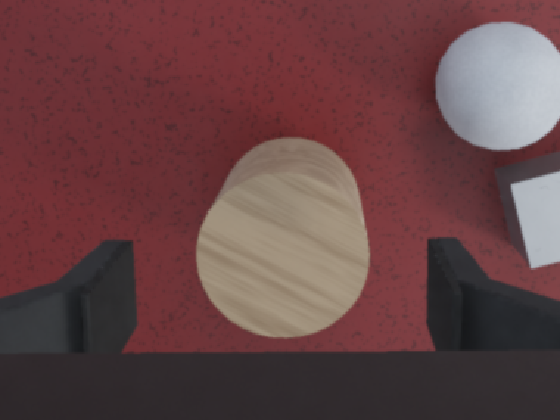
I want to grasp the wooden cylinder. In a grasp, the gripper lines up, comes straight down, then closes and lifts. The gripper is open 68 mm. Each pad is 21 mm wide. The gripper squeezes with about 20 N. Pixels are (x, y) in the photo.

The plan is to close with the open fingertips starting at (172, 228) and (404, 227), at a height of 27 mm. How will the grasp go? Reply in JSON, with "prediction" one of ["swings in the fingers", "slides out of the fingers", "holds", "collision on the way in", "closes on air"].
{"prediction": "holds"}
